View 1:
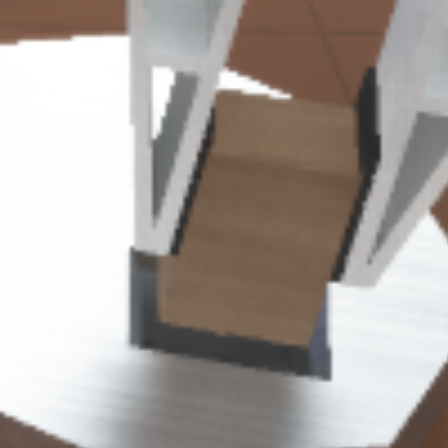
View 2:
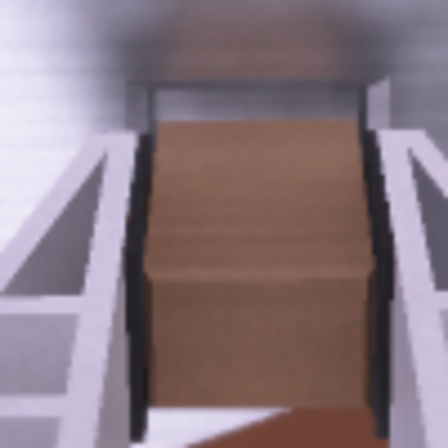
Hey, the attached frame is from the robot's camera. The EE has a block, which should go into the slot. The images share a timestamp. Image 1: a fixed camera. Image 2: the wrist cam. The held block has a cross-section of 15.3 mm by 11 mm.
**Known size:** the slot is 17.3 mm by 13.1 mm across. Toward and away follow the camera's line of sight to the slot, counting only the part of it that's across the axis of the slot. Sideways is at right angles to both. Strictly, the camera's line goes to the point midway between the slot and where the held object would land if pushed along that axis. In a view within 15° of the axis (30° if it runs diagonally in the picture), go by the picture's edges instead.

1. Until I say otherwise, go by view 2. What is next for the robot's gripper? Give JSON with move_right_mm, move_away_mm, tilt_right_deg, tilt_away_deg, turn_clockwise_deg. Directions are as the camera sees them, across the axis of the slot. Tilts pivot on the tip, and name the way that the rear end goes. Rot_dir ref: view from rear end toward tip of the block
{"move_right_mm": 0.0, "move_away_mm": 0.0, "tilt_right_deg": 0, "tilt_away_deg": 0, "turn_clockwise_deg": 0}
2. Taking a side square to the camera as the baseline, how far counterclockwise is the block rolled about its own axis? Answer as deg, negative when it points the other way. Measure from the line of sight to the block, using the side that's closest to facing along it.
0
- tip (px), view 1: [231, 304]
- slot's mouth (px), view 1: [228, 312]
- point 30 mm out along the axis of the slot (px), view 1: [298, 87]
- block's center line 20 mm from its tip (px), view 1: [277, 155]
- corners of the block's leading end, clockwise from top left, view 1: [162, 262], [300, 285], [301, 346], [162, 323]
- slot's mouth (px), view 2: [258, 173]
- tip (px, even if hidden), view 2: [258, 179]
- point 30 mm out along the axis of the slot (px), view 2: [260, 388]
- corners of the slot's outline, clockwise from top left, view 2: [146, 99], [368, 97], [366, 244], [151, 246]
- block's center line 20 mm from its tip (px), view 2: [259, 315]
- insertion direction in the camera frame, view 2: [-0.01, -0.37, 0.93]
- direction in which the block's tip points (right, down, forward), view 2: [-0.01, -0.37, 0.93]
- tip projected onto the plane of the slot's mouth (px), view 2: [258, 172]
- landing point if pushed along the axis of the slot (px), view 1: [228, 312]
